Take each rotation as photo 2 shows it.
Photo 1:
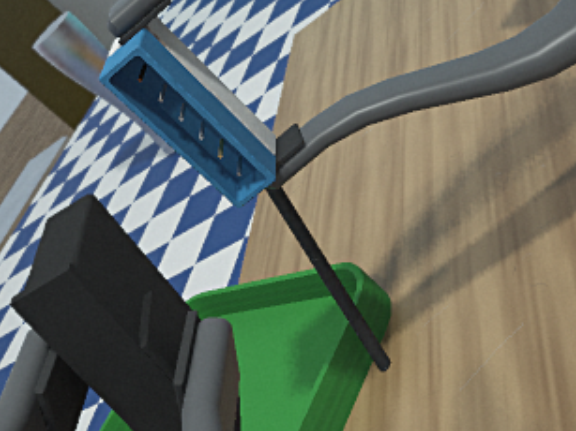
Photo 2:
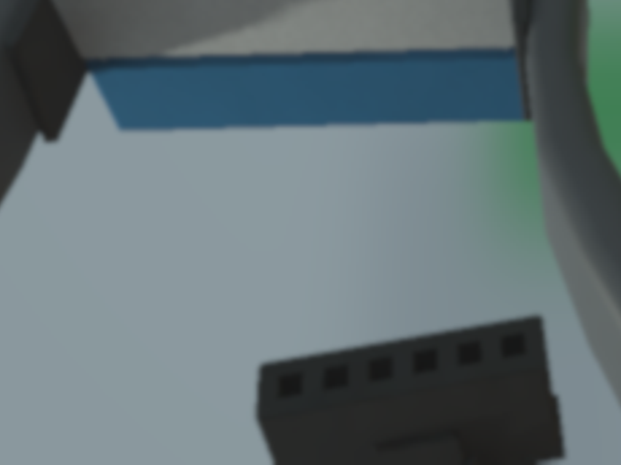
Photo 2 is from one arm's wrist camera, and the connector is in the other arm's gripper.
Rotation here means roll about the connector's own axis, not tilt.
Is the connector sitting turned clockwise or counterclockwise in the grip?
Clockwise
